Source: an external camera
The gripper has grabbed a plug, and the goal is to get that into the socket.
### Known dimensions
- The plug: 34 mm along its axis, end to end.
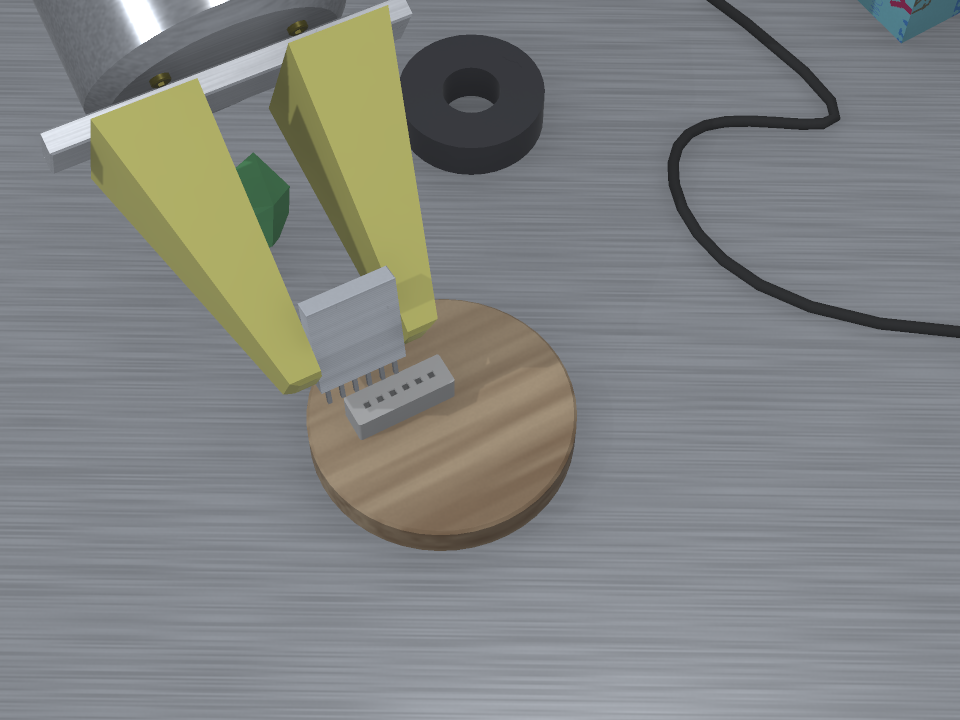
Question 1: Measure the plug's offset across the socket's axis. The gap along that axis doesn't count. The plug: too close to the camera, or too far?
Too close

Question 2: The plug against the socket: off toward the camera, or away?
toward the camera

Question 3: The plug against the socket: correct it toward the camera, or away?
away

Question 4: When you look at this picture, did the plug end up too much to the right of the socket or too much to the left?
left

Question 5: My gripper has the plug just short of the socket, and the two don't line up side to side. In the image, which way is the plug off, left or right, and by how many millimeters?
Left, 8.6 mm

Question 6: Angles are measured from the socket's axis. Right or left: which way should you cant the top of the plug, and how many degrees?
Right, 3 degrees

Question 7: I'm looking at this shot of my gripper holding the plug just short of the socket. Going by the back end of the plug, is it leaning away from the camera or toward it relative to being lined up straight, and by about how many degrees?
Away from the camera, 10°

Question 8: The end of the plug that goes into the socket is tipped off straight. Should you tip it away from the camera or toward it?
away

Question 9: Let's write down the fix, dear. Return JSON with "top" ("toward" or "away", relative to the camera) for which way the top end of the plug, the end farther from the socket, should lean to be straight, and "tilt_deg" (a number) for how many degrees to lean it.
{"top": "toward", "tilt_deg": 10}
